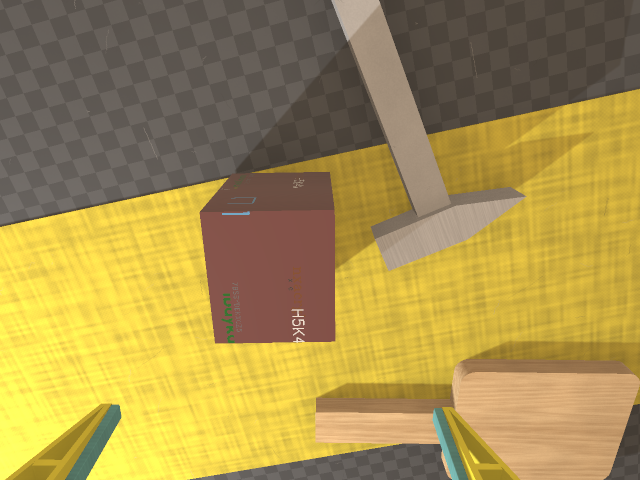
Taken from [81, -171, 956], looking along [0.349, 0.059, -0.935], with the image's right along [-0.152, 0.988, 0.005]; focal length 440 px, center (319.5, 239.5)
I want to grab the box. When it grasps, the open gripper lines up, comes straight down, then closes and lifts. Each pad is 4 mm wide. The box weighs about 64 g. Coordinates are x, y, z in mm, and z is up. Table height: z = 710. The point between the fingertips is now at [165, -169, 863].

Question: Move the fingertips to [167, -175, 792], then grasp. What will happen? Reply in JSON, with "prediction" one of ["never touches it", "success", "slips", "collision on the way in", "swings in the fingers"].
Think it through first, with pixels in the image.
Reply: Open fingertips: [180, 288] and [377, 291]
Their height above the table: 82 mm
Way in: clear.
Between the pads: nothing. They close 8 mm short of it.
Answer: {"prediction": "never touches it"}

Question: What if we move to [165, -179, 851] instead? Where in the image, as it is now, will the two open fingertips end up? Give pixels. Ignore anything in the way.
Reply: [103, 376] and [389, 379]

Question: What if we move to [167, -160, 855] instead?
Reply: [166, 397] and [455, 400]

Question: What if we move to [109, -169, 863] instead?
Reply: [120, 204] and [494, 210]

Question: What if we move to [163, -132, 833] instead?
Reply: [274, 353] and [521, 356]
